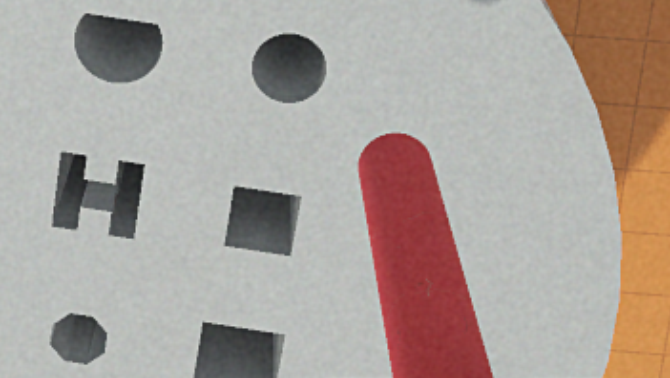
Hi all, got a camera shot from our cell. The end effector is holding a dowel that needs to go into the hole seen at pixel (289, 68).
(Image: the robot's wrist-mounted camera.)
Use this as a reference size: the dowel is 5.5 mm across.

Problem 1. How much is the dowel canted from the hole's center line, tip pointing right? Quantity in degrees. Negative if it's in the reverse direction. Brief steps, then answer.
Tip at (394,166)
20 mm back along its center line: (427,312)
If it were straight, that would be at (419,314)
The difference has a component of 8.5 px right
At about 16.49 px/mm, that's 8.5 / 16.49 = 0.5 mm
Its rear end leans asin(0.5 / 20) = 1° that way, so its tip points left
Answer: -1

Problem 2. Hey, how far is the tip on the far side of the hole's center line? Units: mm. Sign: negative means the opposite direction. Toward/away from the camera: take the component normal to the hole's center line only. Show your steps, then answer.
Tip at (394,166), hole at (289,68)
Gap along the axis ≈ 18.5 mm
Pushed straight in, it lands at (379,70)
Its miss has a component of 9.4 px away from the camera
Scale that way ≈ 10.64 px/mm
Offset = 9.4 / 10.64 = 0.9 mm
Answer: 0.9

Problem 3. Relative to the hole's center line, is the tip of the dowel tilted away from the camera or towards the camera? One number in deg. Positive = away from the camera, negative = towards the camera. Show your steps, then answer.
Tip at (394,166)
20 mm back along its center line: (427,312)
If it were straight, that would be at (419,314)
The difference has a component of 1.9 px towards the camera
At about 14.37 px/mm, that's 1.9 / 14.37 = 0.1 mm
Its rear end leans asin(0.1 / 20) = 0° that way
Answer: 0

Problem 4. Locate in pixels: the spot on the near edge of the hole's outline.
(285,33)

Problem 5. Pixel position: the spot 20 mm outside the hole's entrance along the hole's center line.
(289,172)

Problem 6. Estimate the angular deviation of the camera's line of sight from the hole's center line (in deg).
23

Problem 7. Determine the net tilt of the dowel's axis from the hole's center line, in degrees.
2
